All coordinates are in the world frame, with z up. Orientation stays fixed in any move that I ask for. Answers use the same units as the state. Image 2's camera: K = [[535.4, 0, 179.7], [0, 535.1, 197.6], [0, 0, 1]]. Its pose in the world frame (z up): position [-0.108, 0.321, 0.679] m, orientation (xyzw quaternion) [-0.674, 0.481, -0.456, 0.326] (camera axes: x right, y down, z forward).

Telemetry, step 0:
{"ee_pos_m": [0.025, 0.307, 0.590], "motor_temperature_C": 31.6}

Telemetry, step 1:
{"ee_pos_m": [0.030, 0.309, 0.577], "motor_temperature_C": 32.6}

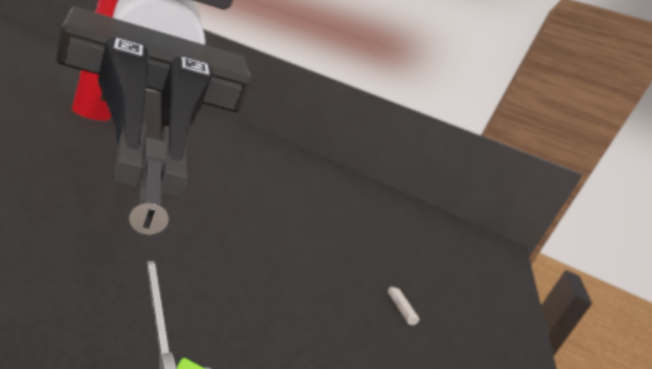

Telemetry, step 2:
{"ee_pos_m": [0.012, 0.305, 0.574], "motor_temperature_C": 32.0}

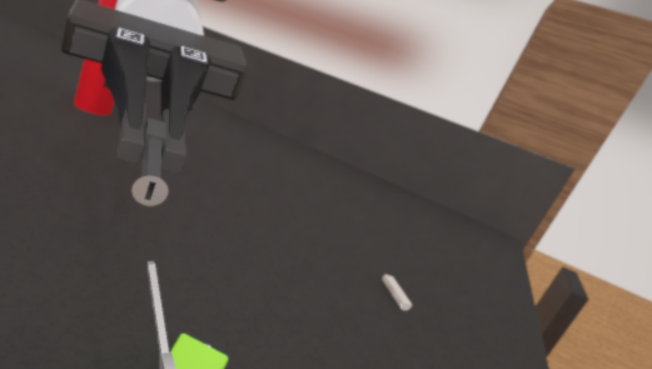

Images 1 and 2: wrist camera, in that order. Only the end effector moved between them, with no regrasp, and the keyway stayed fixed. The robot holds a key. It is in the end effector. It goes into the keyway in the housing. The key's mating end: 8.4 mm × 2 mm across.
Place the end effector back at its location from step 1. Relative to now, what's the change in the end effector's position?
[0.018, 0.004, 0.003]
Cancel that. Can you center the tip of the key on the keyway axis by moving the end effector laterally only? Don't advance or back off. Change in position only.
[0.000, 0.001, -0.001]
